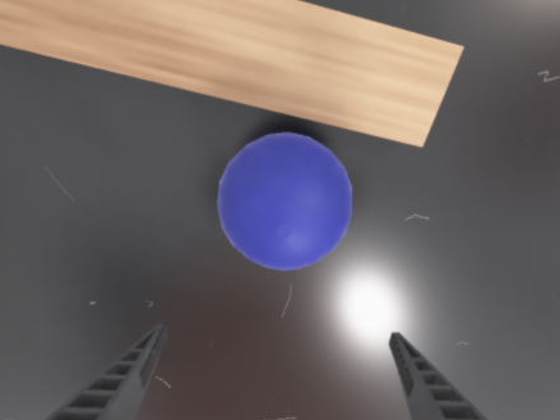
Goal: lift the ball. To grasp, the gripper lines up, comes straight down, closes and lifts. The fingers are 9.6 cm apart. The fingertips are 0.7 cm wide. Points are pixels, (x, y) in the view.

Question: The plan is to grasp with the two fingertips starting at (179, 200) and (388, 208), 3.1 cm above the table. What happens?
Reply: It's held firmly, and lifts cleanly.
